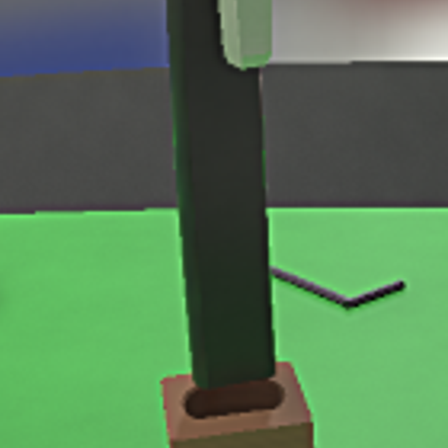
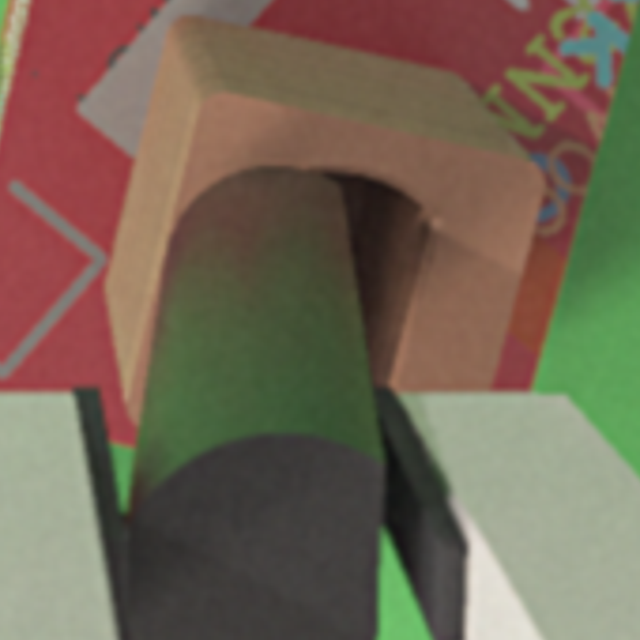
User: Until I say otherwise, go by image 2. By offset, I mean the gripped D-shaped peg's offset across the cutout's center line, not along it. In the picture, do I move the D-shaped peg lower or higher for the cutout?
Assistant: Move it lower in the picture.
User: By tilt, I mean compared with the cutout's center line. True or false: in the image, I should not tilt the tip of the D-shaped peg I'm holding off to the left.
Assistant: False
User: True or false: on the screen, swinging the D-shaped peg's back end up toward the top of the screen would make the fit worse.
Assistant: True
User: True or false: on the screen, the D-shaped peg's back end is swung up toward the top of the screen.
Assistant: True
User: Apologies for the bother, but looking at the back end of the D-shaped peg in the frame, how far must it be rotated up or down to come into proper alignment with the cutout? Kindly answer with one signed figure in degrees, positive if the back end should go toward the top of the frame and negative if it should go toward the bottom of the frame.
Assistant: -2°
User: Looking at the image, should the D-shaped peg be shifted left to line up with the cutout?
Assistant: No
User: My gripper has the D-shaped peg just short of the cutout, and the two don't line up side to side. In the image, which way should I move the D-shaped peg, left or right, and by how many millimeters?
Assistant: Right, 3.6 mm
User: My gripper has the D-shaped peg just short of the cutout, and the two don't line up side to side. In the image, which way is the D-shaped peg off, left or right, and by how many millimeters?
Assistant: Left, 3.6 mm
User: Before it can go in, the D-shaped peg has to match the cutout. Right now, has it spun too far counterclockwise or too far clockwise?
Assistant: counterclockwise
